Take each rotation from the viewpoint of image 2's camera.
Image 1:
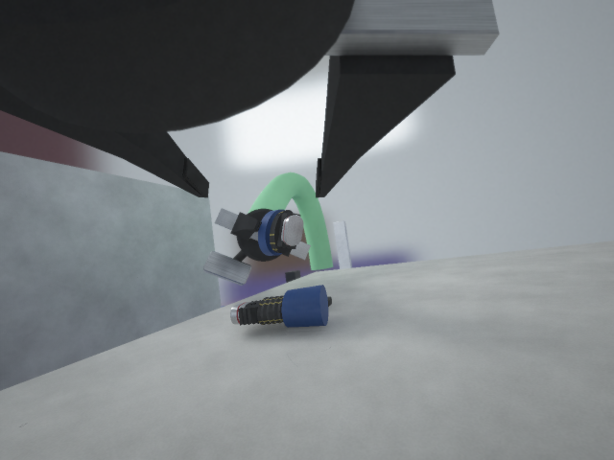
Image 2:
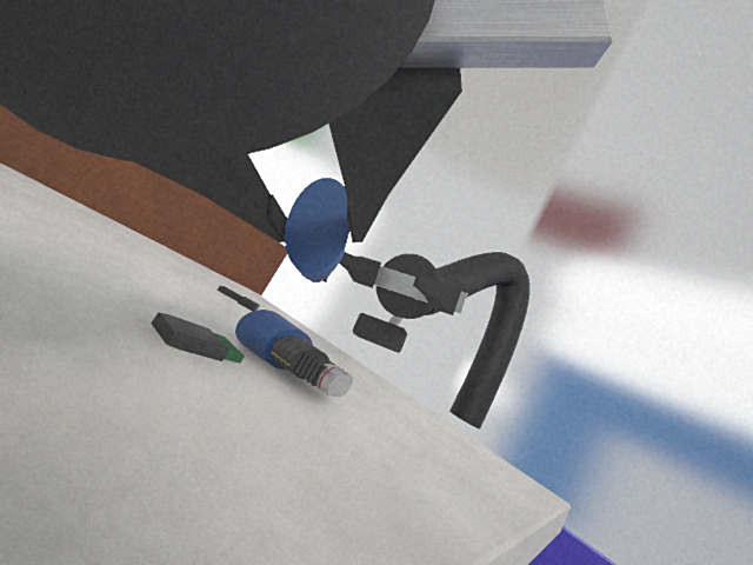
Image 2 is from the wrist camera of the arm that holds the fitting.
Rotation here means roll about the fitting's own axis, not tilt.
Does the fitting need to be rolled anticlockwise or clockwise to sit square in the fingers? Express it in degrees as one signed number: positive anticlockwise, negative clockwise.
+14
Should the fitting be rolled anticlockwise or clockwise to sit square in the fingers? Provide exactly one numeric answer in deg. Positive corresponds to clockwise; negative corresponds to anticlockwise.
-14
